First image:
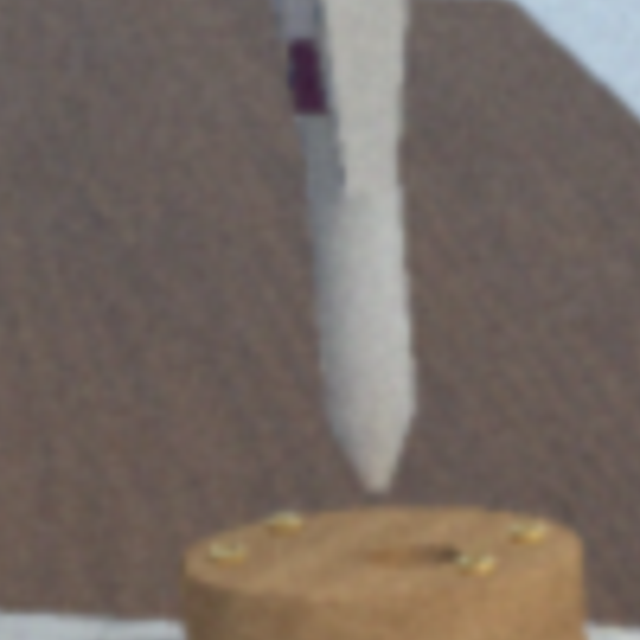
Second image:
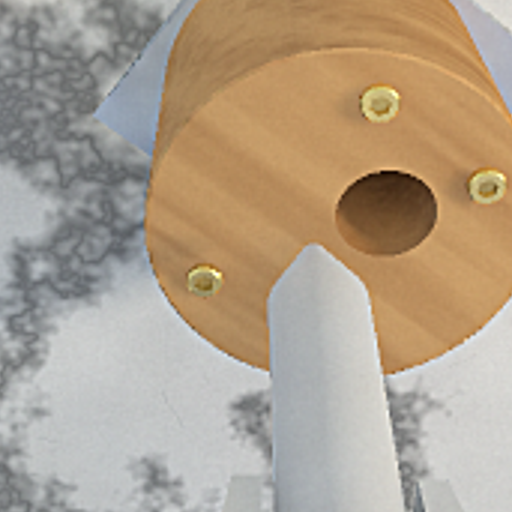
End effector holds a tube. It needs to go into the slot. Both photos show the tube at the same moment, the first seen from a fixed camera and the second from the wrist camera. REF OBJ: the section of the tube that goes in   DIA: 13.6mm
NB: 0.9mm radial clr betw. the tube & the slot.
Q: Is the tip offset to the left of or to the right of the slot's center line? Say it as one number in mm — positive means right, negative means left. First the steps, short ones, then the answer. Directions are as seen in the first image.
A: Tip at [375, 488], slot at [411, 556]
Gap along the axis ≈ 8.4 mm
Pushed straight in, it lands at [379, 542]
Its miss has a component of 31.0 px left
Scale that way ≈ 6.68 px/mm
Offset = 31.0 / 6.68 = 4.6 mm
Answer: -4.6

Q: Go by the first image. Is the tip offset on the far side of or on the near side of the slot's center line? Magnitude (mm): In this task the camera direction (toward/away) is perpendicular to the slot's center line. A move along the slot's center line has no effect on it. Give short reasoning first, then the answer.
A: The first image: tip at [375, 488], slot at [411, 556]
The second image: tip at [313, 253], slot at [386, 214]
Let g be the gap along the axis, d the offset away from the first image's camera, and s the offset to the right in the first image
s ≈ -4.6 mm
In the first image it looks 10.5 mm out along the axis: 0.98 g + 0.22 d = 10.5
In the second image it looks -11.4 mm across the axis (right is positive): -0.85 d + 0.52 s = -11.4
Solving: g = 8.3 mm, d = 10.6 mm
Answer: 10.6 mm to the far side

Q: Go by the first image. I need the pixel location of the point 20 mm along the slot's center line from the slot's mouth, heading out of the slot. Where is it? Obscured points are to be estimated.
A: [401, 425]

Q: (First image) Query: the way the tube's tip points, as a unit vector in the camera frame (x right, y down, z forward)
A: [0.08, 1.00, 0.05]

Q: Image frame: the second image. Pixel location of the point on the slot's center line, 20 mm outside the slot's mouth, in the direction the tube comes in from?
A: [404, 293]

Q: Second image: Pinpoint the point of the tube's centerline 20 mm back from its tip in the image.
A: [322, 341]

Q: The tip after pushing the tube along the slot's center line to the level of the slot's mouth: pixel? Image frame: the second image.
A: [310, 222]
